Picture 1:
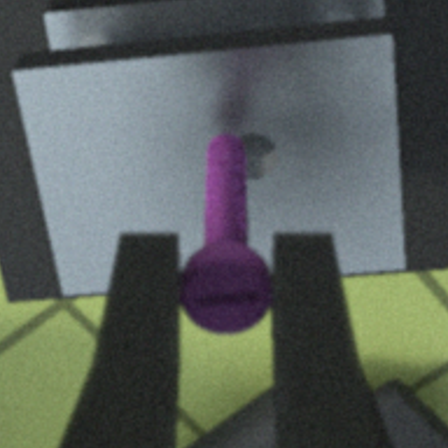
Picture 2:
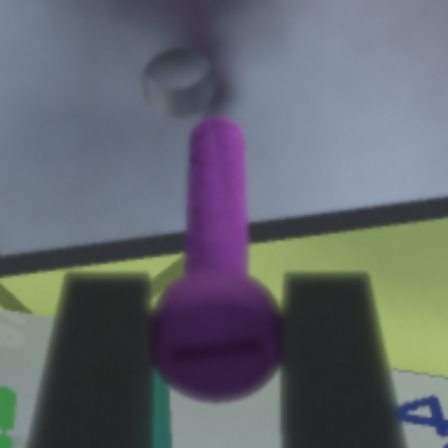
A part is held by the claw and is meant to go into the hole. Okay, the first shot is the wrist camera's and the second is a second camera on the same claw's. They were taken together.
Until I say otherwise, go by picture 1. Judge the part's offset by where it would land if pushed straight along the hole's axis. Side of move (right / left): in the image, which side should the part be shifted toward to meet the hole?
Right

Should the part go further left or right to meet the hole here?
right

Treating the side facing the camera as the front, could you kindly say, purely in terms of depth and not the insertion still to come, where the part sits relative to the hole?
In front of it

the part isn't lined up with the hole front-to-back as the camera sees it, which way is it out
forward, toward the camera

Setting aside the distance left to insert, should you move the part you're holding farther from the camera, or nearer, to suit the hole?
Farther

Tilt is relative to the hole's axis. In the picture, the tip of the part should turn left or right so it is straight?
right

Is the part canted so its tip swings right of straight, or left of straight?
Left

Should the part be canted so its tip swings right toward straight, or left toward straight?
Right
